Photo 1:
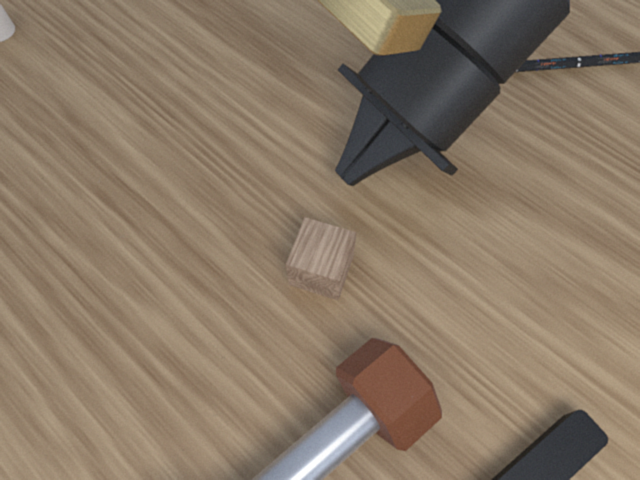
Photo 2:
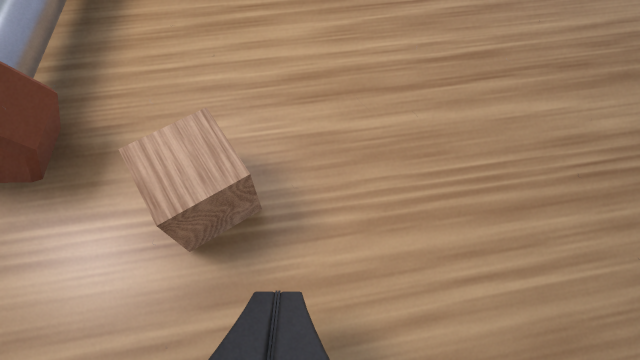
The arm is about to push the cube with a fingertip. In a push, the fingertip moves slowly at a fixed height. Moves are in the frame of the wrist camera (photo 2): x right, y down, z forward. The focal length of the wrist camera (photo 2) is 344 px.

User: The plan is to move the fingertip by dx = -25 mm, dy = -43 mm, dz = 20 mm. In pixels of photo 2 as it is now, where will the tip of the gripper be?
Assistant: [219, 168]

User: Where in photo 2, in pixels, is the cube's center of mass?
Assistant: [197, 182]

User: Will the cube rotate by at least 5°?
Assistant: Yes

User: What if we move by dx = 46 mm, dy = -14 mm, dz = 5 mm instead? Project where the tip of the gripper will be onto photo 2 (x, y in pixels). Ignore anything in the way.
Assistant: [417, 252]
